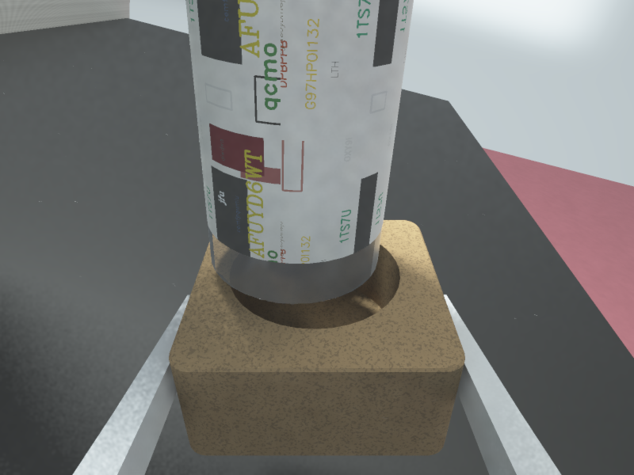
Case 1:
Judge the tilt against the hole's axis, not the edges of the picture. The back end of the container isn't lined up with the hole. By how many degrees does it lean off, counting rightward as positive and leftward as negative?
+2°
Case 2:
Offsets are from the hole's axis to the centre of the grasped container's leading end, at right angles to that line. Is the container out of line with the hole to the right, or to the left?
left
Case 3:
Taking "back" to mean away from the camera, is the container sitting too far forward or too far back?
too far back
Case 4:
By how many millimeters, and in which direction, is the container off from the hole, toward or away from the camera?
5 mm away from the camera
